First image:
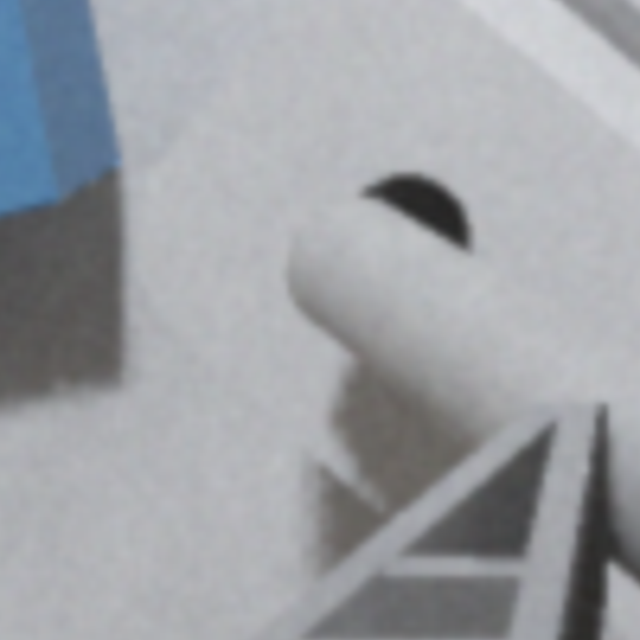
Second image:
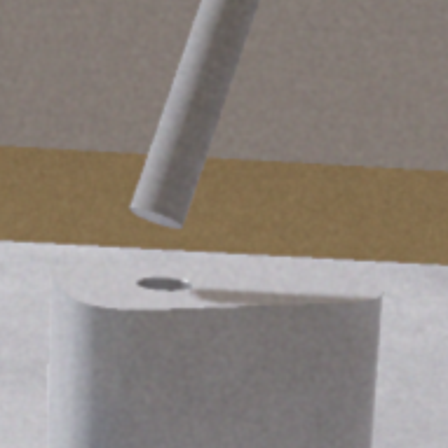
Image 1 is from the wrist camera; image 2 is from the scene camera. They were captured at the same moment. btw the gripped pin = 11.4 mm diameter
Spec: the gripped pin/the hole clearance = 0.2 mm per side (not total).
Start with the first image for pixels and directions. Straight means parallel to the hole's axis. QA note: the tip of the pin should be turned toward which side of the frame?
Right

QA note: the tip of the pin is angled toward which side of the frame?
Left

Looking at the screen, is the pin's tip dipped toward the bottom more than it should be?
No

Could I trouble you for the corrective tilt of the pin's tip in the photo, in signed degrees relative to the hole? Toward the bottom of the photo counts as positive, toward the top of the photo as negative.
+3°
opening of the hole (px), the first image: [406, 241]
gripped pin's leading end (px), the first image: [350, 263]
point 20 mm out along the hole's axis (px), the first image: [374, 286]
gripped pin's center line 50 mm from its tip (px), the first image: [585, 428]
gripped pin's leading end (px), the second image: [156, 218]
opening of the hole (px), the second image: [165, 283]
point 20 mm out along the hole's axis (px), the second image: [168, 189]
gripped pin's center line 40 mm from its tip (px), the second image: [218, 37]
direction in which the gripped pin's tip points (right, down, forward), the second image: [-0.32, 0.95, -0.05]
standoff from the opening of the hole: 14.3 mm
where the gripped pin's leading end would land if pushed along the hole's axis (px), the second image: [154, 285]
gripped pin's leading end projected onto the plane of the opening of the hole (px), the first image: [374, 232]

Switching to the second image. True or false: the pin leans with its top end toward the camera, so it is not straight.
False

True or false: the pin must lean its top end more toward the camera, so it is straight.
True
